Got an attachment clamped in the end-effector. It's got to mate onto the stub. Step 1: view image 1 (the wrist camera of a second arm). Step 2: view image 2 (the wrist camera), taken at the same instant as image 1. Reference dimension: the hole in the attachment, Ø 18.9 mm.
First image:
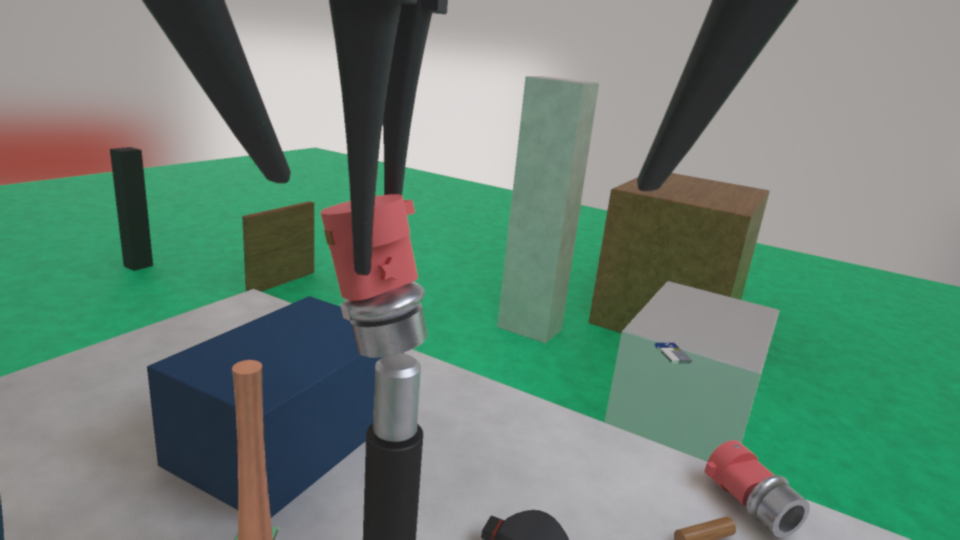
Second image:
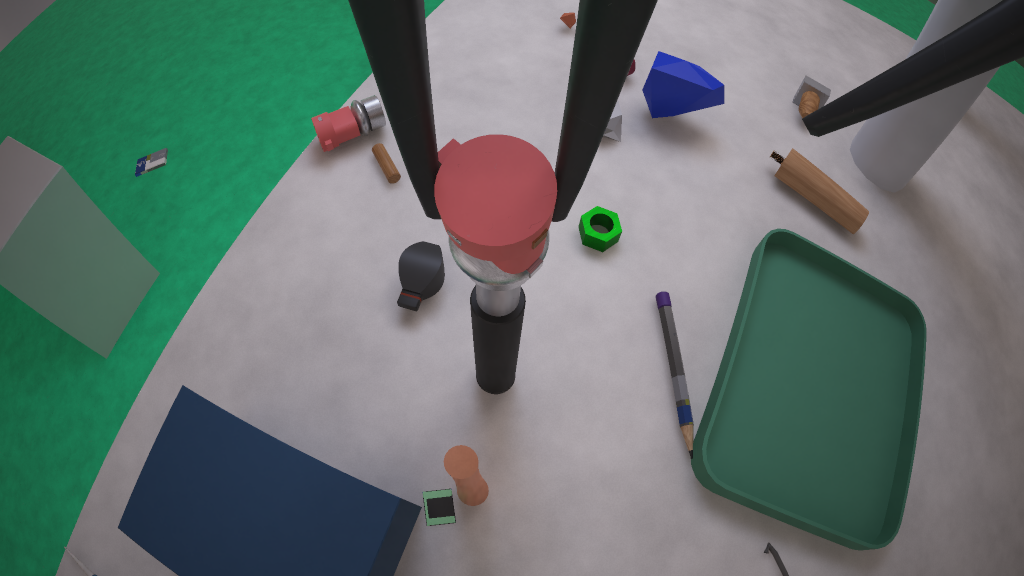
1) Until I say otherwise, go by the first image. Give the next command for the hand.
Swing the attachment's top 14 degrees right and 6 degrees towards the camera, pivoting on its leading end. Move the attachment 2.5 mm right. Then slide it straight on.
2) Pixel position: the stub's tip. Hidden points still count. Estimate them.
(398, 361)
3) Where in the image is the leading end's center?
(392, 342)
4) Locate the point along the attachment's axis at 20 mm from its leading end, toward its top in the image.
(381, 292)
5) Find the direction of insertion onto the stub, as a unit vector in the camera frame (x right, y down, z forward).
[-0.09, 0.93, 0.34]
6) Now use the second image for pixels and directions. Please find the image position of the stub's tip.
(499, 258)
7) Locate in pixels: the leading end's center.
(500, 252)
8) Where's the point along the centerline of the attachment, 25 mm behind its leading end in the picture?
(498, 227)
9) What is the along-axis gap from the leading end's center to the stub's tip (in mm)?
8.0
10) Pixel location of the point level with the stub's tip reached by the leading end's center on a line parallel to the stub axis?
(499, 264)
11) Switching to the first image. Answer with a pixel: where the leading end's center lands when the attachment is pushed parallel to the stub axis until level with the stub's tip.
(392, 360)
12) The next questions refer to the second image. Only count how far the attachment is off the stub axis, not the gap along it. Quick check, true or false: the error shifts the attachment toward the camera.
True
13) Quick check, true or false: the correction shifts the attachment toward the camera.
False
